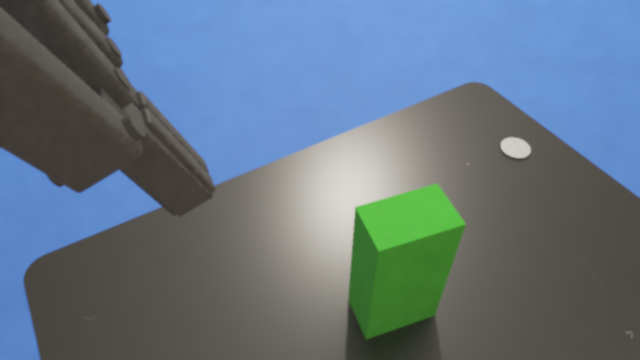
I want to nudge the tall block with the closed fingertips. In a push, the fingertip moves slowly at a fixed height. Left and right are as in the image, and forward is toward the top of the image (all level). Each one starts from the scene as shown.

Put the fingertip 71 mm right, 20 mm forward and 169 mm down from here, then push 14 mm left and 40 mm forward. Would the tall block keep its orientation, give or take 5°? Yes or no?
No

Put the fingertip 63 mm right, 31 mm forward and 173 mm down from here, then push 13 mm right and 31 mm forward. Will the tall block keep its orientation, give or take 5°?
No.

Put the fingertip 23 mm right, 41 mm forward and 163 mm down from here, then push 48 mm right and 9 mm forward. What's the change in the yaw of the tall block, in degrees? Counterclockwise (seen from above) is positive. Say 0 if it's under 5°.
16

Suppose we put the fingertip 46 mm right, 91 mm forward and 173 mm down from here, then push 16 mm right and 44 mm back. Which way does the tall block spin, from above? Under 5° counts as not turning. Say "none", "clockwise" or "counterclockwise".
counterclockwise
